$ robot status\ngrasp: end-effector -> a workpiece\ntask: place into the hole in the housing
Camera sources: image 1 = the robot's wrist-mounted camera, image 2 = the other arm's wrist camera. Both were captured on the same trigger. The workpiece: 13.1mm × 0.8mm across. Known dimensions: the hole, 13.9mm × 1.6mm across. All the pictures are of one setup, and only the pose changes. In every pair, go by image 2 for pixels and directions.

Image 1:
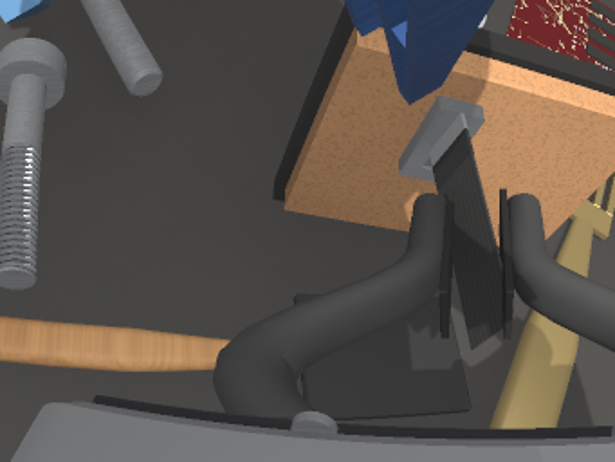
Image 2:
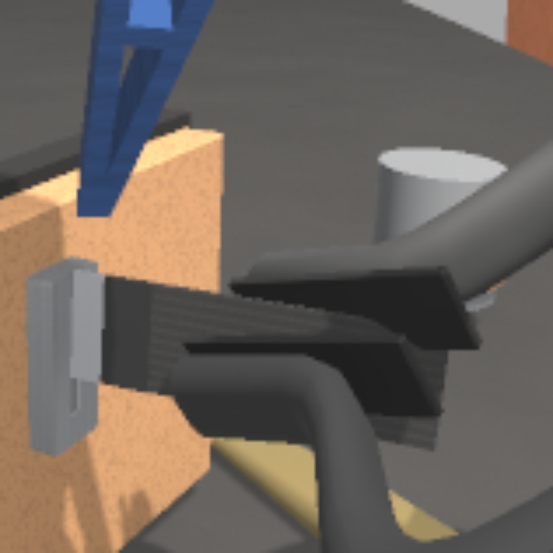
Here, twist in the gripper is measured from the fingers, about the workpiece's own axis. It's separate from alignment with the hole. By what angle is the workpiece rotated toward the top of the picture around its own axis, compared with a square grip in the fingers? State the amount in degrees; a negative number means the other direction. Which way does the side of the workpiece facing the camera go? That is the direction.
32
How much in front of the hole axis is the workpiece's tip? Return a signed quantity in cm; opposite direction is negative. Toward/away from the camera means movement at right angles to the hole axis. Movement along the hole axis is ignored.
0.31
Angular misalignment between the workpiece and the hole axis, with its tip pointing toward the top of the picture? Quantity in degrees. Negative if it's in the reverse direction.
-3
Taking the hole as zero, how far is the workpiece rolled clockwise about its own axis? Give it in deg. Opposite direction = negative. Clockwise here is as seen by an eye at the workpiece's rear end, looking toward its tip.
5
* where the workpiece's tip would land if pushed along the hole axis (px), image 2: [71, 323]

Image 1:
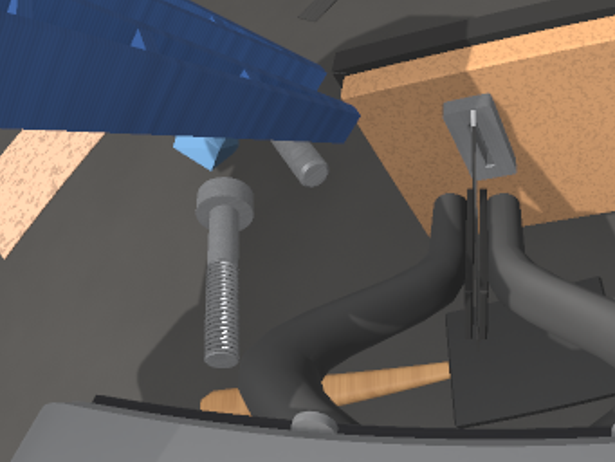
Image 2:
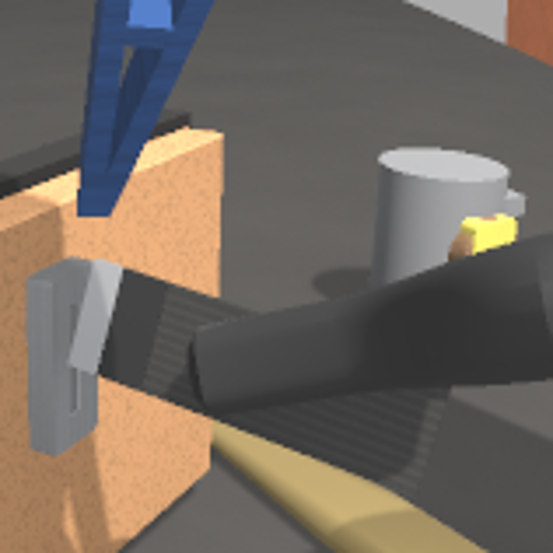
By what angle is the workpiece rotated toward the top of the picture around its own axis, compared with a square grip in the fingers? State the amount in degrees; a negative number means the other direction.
0
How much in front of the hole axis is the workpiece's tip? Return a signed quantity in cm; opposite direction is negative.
0.27
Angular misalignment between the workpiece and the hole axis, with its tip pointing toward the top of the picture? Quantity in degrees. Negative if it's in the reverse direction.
6
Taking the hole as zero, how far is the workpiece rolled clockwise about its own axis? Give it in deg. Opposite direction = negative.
16
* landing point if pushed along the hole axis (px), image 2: [76, 310]

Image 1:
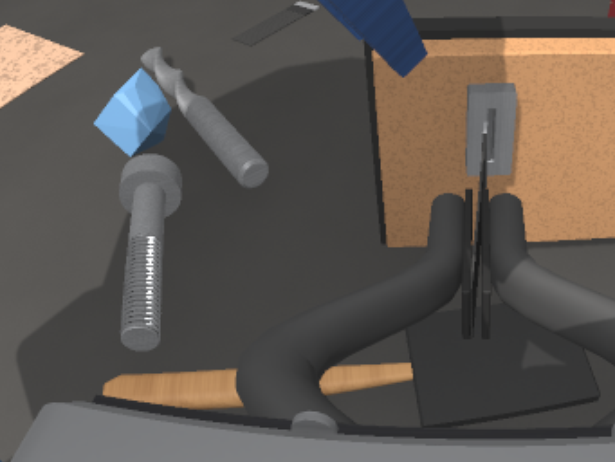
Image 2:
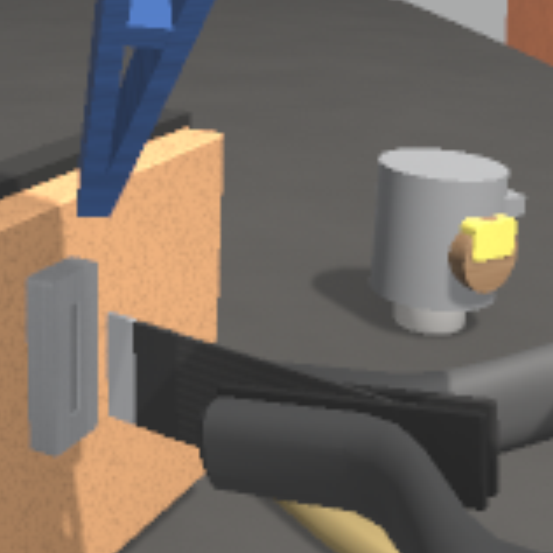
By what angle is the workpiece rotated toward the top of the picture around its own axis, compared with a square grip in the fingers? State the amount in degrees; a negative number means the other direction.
-1
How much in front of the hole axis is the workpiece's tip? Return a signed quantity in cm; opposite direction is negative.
0.22
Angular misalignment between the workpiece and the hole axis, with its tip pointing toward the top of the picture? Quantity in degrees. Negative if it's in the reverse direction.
4
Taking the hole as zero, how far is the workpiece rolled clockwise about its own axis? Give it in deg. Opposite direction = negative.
-2
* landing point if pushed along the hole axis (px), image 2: [68, 354]

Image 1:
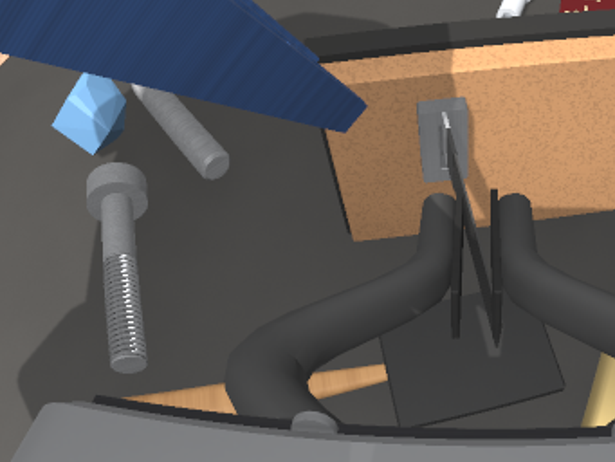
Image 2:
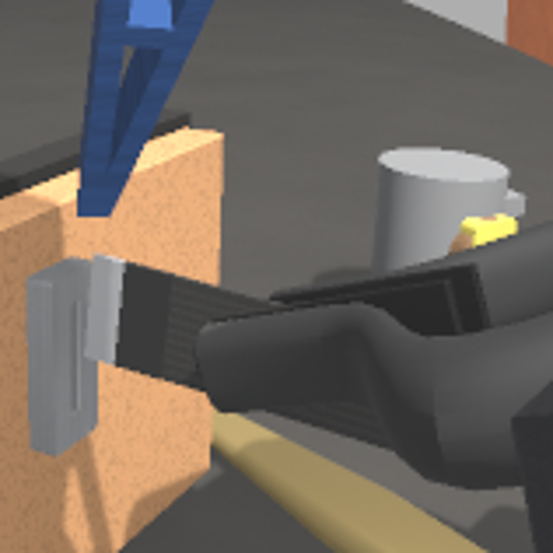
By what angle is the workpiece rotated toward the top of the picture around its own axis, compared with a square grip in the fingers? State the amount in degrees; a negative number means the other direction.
1
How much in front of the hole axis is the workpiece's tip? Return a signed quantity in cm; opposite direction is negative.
0.33
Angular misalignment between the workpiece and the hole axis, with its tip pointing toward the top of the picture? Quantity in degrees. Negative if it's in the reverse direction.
3
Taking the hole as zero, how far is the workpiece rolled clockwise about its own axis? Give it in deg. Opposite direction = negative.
-1
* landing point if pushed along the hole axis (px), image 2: [75, 302]

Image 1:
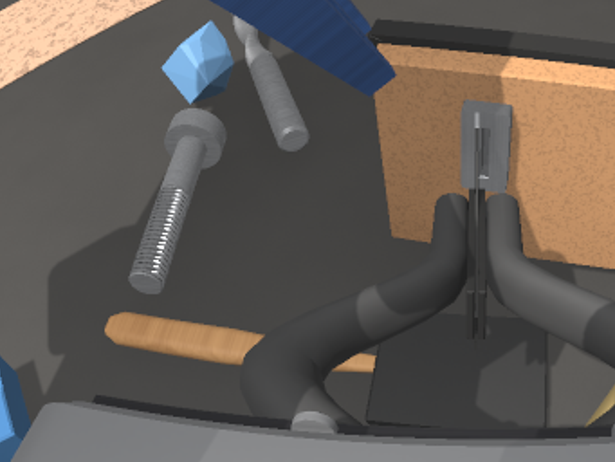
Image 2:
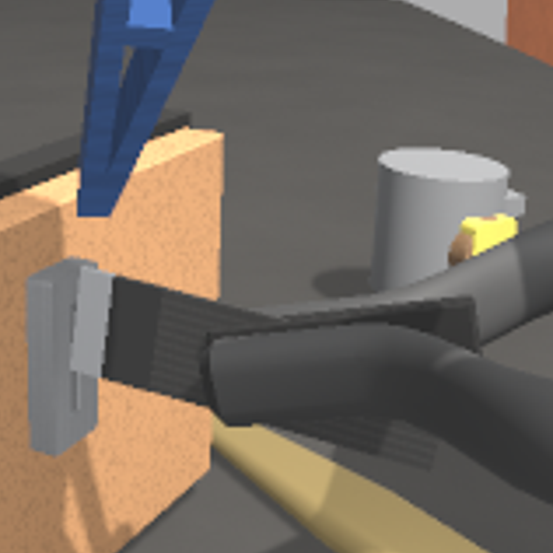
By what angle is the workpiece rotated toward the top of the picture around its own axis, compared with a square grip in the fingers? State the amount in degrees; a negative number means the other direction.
0
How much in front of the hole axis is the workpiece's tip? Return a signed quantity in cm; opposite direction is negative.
0.40
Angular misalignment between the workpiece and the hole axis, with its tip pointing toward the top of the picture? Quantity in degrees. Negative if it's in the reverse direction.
2
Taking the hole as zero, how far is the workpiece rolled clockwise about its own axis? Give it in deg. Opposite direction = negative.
0
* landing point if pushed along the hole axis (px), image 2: [69, 317]

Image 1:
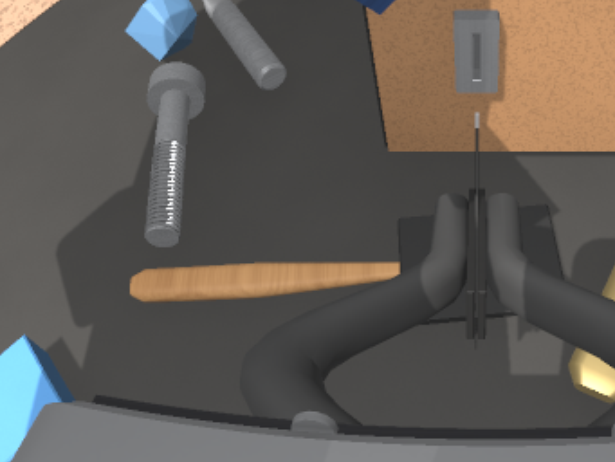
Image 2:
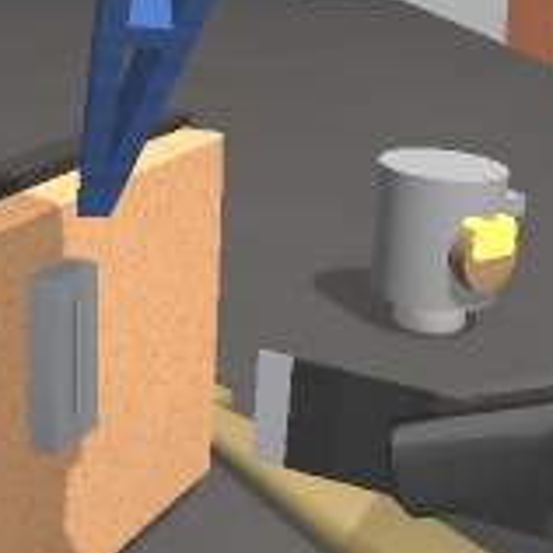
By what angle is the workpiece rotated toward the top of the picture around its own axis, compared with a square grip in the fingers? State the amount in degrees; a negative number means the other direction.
0
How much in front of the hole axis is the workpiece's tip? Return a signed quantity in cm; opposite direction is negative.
0.00
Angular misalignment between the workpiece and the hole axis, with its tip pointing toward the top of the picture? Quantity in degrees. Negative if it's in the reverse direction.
0
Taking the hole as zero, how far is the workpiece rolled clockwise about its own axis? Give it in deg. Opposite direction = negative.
0
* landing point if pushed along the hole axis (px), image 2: [76, 359]
